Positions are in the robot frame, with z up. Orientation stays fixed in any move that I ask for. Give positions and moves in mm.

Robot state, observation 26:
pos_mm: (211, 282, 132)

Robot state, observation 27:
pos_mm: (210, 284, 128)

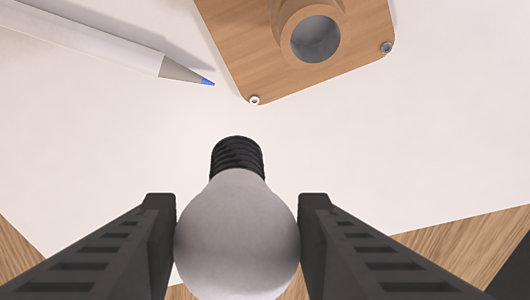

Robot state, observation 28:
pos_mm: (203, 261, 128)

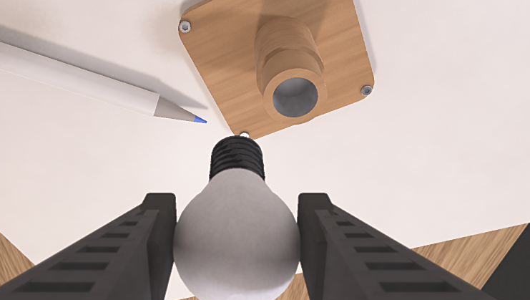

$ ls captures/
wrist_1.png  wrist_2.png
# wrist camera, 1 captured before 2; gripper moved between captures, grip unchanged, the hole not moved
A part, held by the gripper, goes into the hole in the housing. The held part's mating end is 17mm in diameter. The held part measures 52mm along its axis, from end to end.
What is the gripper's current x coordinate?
203
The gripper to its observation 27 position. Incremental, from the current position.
(7, 23, 0)
